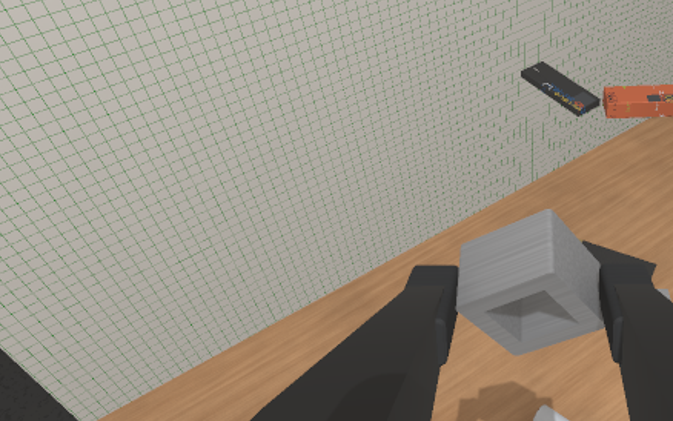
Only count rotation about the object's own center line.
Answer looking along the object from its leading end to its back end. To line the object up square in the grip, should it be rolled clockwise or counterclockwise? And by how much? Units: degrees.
Counterclockwise, 32°
